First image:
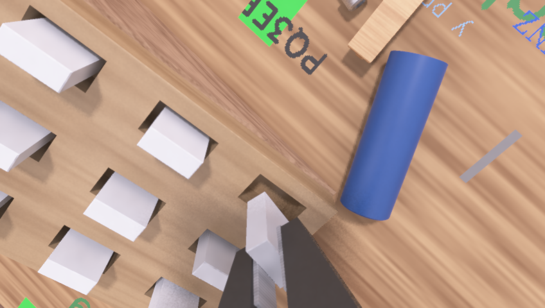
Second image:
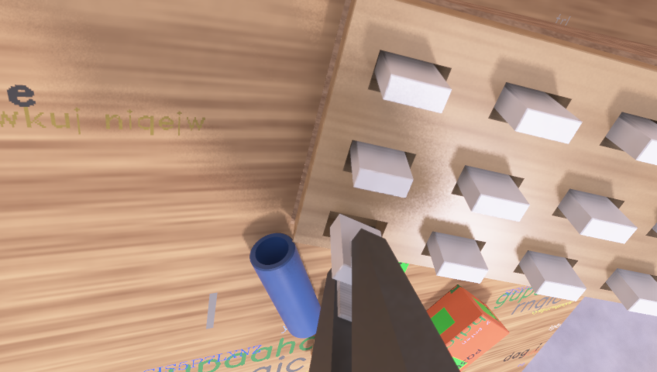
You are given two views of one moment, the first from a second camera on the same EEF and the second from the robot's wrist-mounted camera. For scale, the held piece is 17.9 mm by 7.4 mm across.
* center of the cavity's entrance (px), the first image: (272, 202)
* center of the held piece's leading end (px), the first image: (270, 213)
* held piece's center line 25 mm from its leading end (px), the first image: (273, 261)
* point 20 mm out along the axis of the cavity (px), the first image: (276, 238)
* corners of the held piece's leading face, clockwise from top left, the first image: (247, 201), (264, 191), (291, 225), (275, 234)
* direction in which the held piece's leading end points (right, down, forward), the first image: [-0.05, -0.41, 0.91]
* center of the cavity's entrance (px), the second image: (354, 229)
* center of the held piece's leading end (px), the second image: (355, 228)
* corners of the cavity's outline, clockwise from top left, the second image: (330, 210), (388, 222), (378, 246), (322, 235)
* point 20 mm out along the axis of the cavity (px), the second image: (358, 265)
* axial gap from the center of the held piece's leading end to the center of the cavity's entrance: 3.2 mm
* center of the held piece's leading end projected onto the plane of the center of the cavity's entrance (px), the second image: (354, 223)
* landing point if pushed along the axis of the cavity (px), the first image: (269, 208)
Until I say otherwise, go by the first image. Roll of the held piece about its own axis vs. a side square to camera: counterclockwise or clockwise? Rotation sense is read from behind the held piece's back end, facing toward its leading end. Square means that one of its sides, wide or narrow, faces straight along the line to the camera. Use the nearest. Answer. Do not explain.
counterclockwise
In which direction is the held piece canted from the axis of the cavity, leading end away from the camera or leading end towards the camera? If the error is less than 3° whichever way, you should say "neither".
neither
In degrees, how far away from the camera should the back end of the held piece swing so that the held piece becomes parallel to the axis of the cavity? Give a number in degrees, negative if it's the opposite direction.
1
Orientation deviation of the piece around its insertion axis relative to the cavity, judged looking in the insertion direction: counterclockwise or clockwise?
clockwise
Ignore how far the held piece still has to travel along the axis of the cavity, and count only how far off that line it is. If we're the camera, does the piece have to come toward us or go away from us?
toward us
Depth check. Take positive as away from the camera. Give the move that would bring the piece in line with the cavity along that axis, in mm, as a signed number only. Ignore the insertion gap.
-2.5
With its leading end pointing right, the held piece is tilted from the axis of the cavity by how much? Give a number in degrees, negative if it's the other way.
1
